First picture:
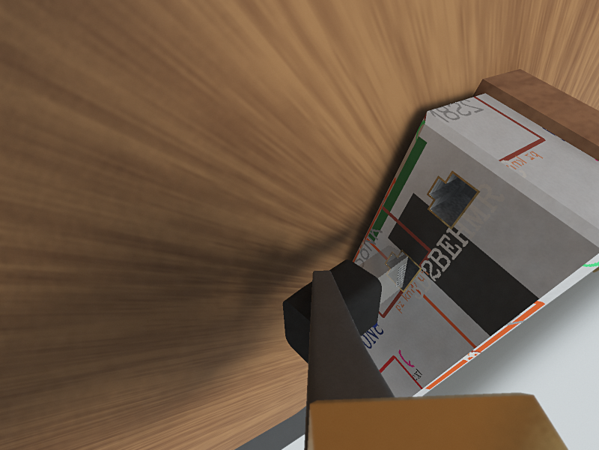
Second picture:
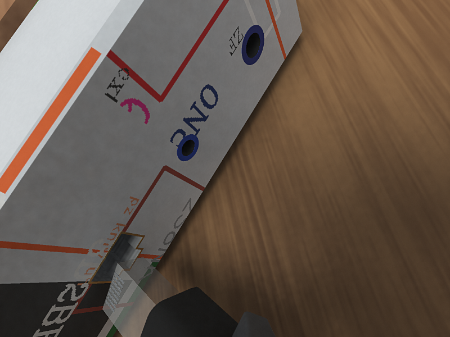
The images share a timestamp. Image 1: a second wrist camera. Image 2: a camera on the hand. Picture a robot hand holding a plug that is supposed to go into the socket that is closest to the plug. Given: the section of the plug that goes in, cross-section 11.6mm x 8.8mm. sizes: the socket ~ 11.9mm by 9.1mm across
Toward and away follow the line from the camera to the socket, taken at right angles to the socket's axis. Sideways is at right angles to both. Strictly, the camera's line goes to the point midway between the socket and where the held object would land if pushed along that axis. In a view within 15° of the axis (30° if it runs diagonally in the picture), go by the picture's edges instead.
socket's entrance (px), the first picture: (402, 271)
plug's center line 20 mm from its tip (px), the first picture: (348, 300)
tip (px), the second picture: (122, 281)
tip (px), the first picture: (396, 265)
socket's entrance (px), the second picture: (118, 258)
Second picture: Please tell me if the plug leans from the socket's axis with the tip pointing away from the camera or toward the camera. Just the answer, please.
away
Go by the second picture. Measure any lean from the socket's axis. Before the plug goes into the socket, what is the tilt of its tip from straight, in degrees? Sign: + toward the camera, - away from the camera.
-3.0°
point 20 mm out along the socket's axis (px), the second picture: (175, 320)
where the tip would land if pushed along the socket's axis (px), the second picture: (114, 271)
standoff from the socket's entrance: 3.5 mm
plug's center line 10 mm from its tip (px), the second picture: (149, 311)
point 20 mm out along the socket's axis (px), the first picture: (356, 302)
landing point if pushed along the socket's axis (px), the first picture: (403, 260)
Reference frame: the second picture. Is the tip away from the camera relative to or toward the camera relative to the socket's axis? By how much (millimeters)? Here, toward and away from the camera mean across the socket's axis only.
away, 3.1 mm
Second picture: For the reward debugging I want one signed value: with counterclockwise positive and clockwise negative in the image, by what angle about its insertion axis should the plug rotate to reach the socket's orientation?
-17.6°
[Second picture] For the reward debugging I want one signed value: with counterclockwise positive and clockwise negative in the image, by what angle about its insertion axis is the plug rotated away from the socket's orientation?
17.6°
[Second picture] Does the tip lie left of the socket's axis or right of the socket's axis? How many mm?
left, 2.4 mm
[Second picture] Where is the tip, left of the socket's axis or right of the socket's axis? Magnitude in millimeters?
left, 2.4 mm
